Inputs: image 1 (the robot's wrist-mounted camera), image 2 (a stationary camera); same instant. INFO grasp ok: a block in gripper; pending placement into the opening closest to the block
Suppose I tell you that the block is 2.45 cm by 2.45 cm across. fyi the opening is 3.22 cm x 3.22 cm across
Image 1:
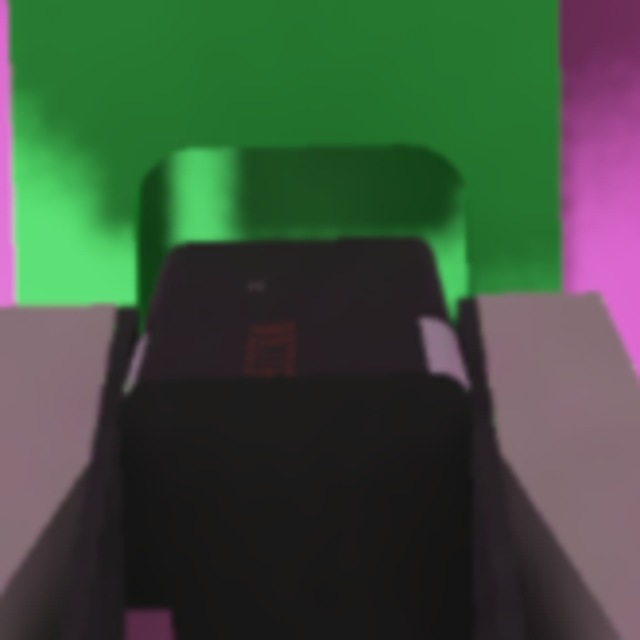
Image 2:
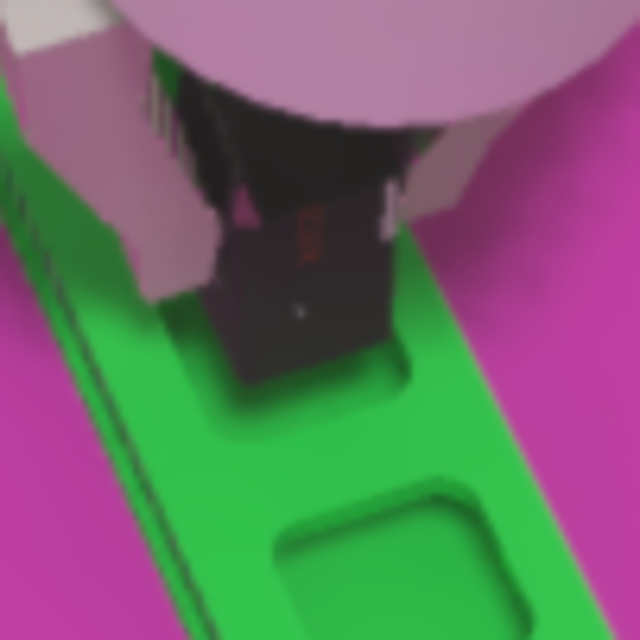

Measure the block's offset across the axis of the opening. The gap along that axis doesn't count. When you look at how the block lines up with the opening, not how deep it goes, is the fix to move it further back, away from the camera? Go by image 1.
No
